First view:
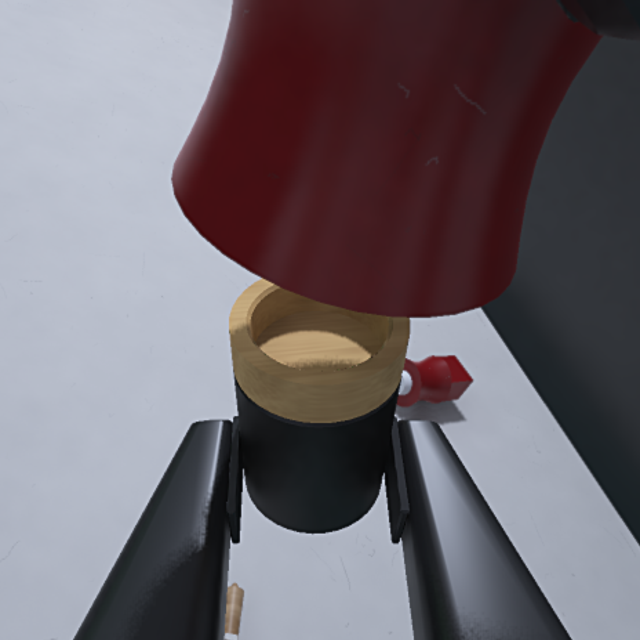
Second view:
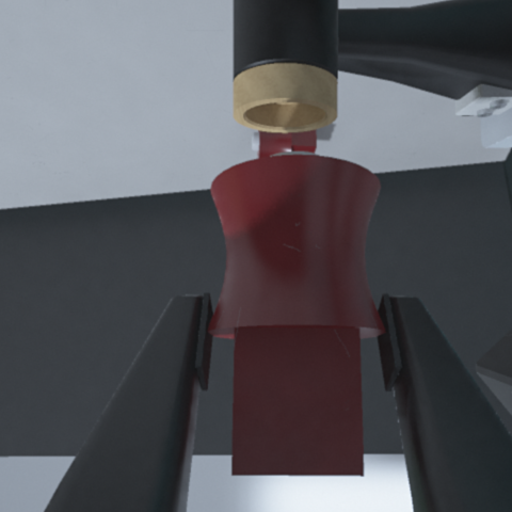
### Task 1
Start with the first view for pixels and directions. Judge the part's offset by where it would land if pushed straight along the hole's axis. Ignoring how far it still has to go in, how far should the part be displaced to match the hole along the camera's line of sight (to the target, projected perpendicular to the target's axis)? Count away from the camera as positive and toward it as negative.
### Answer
+2.2 mm

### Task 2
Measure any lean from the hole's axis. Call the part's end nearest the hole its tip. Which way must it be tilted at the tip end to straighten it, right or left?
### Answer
right

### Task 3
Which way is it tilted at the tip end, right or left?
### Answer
left

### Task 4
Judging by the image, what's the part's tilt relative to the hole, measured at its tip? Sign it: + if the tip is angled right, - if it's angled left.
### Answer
-13°

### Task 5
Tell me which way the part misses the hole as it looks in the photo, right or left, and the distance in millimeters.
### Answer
Right, 1.6 millimeters

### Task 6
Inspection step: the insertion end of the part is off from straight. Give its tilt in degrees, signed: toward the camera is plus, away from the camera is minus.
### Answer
2°

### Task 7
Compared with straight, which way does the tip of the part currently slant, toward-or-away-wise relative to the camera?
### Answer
Toward the camera
